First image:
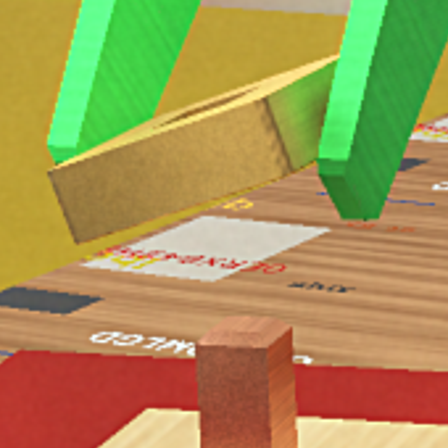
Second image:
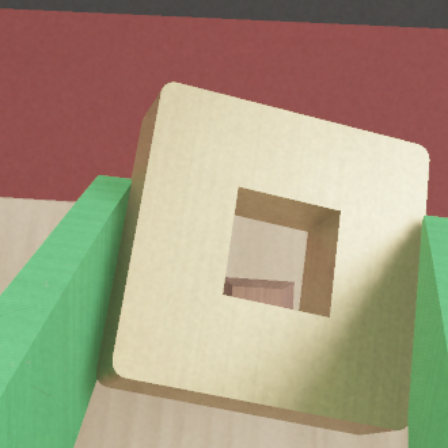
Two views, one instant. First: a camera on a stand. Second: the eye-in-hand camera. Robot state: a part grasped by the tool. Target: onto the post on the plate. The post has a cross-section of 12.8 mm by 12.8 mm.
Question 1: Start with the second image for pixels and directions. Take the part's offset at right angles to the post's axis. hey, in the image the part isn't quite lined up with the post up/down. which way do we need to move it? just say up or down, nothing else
down
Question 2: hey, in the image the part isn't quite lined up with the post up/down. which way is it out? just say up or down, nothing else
up
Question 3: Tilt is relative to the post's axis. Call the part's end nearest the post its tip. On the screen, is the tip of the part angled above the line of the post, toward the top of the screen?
Yes
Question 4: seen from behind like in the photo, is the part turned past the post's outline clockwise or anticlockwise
clockwise
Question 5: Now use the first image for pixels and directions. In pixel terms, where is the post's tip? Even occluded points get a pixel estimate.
(243, 324)
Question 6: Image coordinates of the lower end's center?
(233, 181)
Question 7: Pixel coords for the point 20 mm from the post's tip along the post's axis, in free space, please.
(237, 209)
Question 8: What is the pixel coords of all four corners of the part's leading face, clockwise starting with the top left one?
(71, 247), (181, 186), (387, 117), (291, 175)
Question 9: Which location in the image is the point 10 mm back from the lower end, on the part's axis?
(211, 125)
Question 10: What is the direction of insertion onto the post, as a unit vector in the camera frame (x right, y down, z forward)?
[0.03, 0.98, 0.22]
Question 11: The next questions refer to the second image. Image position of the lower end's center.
(254, 270)
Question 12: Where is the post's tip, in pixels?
(255, 312)
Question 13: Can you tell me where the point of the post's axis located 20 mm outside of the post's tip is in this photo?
(253, 285)
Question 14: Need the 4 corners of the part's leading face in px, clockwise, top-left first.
(143, 110), (392, 172), (369, 437), (92, 384)
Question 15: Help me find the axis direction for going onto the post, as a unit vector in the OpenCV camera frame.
[0.06, 0.37, 0.93]
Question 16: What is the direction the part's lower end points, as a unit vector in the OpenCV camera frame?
[-0.27, 0.32, 0.91]
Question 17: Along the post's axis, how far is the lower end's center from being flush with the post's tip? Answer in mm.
25 mm
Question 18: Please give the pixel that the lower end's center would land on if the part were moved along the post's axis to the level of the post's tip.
(256, 305)
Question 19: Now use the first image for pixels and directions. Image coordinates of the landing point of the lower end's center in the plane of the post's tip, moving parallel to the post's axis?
(240, 325)
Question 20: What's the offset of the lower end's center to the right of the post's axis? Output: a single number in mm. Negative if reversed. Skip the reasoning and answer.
0
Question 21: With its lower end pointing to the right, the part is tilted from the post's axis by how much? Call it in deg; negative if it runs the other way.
17.9
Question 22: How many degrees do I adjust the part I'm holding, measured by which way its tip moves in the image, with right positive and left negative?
-17.9°
